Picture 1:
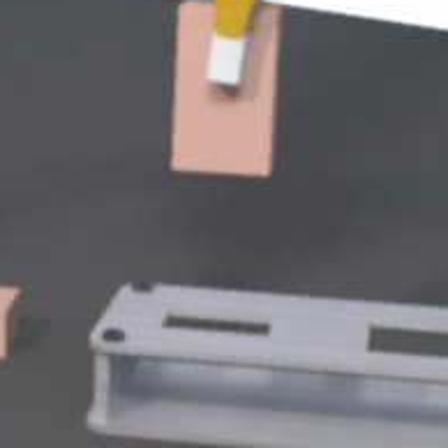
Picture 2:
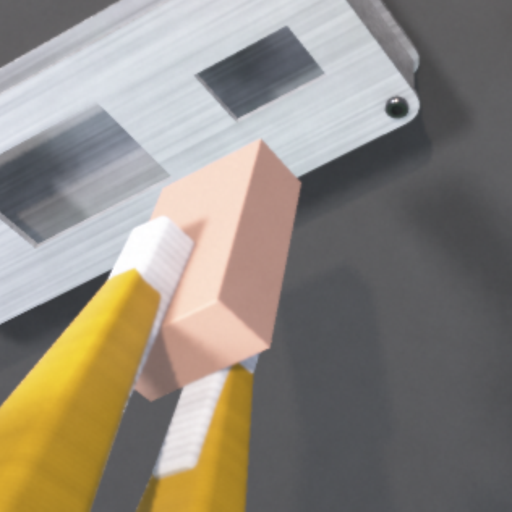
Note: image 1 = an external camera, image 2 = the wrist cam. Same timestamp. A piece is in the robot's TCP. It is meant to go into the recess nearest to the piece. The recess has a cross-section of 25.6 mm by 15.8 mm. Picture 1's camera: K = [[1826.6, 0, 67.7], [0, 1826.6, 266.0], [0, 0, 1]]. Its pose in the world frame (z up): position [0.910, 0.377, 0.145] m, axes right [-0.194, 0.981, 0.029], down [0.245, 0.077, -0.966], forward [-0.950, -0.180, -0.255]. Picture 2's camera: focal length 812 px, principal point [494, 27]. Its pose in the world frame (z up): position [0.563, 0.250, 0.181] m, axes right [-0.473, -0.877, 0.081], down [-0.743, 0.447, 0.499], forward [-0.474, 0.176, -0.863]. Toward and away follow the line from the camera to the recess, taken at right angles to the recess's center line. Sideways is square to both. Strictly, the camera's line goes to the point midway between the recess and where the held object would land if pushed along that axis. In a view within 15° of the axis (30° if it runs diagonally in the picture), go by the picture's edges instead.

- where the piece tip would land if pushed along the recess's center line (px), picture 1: [215, 321]
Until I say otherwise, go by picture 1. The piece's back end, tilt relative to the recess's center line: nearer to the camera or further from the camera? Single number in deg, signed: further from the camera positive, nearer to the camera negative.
0
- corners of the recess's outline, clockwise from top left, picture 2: [193, 75], [286, 25], [327, 75], [236, 122]
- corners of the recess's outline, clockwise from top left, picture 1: [169, 309], [273, 317], [268, 336], [159, 326]
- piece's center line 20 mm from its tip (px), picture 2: [209, 263]
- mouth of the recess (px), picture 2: [260, 75]
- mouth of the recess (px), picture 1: [217, 322]
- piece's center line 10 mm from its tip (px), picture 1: [225, 125]
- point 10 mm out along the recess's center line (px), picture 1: [219, 282]
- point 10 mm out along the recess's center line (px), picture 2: [253, 100]
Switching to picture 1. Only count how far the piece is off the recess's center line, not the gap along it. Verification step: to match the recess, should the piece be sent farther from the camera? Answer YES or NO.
NO
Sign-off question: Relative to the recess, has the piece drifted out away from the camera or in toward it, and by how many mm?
Out away from the camera, 0.6 mm
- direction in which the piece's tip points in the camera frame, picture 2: [-0.08, -0.50, 0.86]
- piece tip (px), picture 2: [232, 184]
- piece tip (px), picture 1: [223, 168]
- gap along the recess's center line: 37.5 mm
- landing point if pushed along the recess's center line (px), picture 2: [264, 76]
